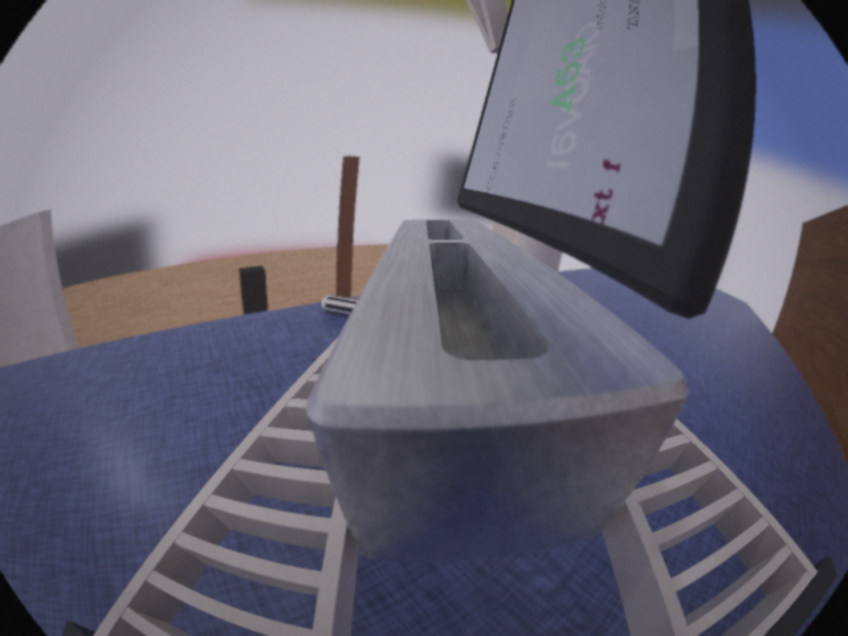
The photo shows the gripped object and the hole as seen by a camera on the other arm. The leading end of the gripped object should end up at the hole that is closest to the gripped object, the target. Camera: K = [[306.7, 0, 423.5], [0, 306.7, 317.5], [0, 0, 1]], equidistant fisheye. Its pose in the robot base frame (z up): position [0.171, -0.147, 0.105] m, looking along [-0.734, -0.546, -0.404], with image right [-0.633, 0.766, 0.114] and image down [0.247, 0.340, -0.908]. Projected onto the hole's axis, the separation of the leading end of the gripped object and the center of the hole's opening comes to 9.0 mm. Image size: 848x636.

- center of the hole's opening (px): [462, 271]
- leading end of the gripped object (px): [529, 235]
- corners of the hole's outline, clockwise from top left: [428, 242], [468, 242], [558, 357], [443, 361]
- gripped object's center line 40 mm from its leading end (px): [581, 32]
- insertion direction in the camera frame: [0.01, 0.91, 0.41]
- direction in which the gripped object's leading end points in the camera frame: [-0.24, 0.88, 0.40]
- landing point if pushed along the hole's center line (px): [525, 287]
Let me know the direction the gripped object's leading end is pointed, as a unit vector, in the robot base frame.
[0.08, -0.10, -0.99]
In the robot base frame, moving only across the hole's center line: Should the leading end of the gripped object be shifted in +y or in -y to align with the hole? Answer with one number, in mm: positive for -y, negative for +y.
13.9
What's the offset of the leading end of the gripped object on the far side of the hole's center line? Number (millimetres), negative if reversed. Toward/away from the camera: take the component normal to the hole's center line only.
-7.6
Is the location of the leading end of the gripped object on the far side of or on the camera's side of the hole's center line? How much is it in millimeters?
camera's side, 7.6 mm
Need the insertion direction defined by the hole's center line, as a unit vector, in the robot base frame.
[-0.08, 0.10, -0.99]
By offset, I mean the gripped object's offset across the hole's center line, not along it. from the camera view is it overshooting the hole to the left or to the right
to the right
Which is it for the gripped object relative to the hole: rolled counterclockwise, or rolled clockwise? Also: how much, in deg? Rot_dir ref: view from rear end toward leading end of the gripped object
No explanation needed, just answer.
counterclockwise, 12°
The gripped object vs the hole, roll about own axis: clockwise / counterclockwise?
counterclockwise
